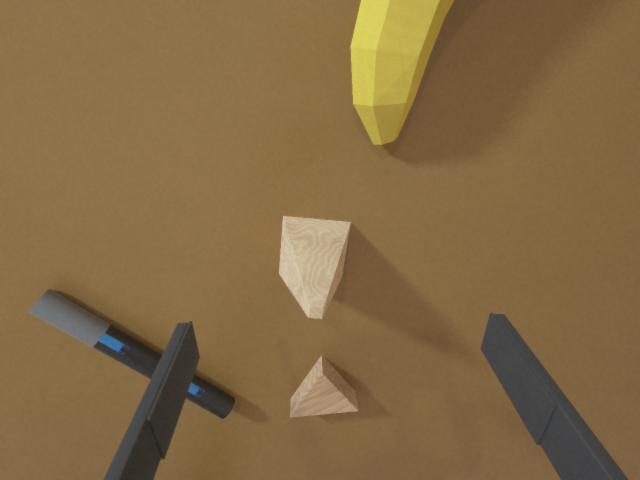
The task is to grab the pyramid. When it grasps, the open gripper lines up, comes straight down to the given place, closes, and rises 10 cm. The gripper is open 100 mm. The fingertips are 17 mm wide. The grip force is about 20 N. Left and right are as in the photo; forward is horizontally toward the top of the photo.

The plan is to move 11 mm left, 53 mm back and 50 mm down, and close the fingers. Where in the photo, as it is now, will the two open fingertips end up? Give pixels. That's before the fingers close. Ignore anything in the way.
(216, 348) and (403, 342)

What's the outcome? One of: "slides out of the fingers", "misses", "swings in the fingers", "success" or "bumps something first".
misses

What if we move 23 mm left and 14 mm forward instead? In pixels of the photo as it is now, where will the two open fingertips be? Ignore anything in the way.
(117, 307) and (425, 298)

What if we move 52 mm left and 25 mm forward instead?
(11, 282) and (337, 274)
